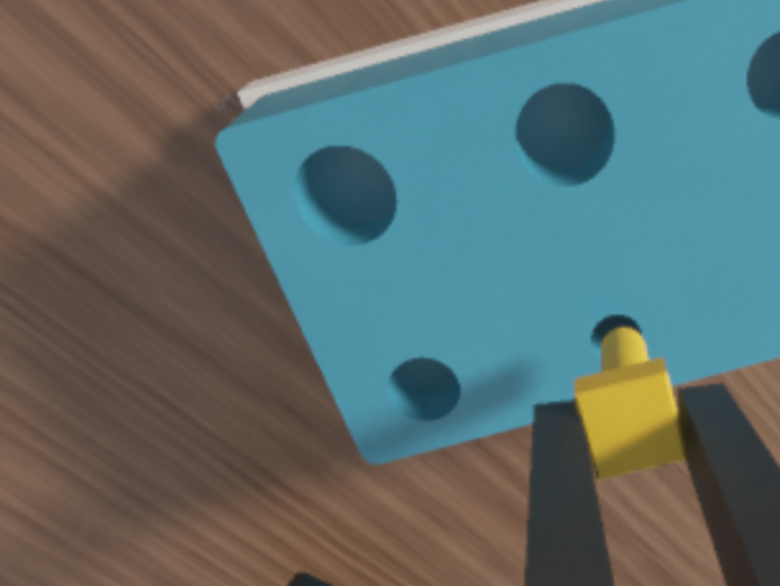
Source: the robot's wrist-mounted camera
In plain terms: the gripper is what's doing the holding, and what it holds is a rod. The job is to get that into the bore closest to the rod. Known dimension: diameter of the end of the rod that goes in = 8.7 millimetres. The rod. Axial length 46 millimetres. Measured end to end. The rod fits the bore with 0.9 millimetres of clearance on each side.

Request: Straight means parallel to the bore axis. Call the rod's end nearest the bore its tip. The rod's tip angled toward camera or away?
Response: away
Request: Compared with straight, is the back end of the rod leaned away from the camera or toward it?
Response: Toward the camera
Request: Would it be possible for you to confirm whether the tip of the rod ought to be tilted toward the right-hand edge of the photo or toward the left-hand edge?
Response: It ought to be tilted toward the left-hand edge.
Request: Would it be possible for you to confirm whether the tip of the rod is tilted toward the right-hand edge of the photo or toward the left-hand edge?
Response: It is tilted toward the right-hand edge.
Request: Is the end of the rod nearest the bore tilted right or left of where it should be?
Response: right
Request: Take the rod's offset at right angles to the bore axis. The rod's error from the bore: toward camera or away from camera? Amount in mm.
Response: Toward camera, 2.8 mm.
